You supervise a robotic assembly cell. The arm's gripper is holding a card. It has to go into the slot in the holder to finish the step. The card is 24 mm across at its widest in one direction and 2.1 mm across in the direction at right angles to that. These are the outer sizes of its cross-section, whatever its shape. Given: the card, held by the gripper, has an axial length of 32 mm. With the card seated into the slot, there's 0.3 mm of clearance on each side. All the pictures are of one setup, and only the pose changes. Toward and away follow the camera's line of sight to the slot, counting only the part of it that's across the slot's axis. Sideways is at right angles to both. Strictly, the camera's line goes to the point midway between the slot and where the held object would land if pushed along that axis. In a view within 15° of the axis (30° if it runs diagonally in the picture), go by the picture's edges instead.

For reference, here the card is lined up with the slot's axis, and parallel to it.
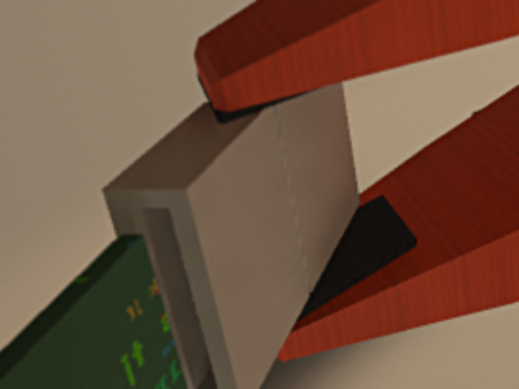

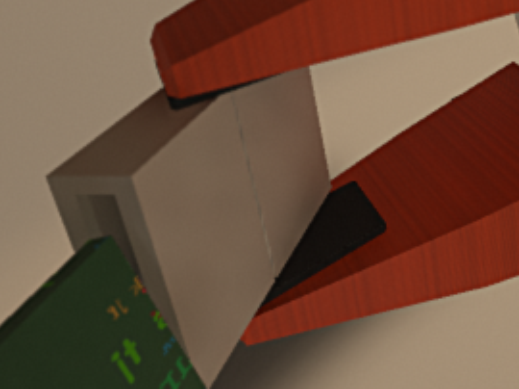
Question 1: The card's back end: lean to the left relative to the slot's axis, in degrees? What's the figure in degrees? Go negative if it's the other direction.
-0.3
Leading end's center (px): (161, 330)
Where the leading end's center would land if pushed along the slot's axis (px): (179, 307)
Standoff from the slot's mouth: 2 mm

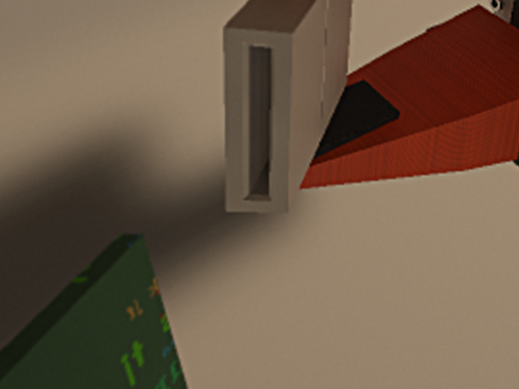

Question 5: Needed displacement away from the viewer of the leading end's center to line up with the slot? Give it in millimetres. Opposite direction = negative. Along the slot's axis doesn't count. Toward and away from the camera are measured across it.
-5

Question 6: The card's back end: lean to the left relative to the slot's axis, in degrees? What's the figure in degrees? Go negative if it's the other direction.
9.5
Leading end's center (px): (162, 331)
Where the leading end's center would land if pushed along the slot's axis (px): (262, 158)
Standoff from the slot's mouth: 22 mm
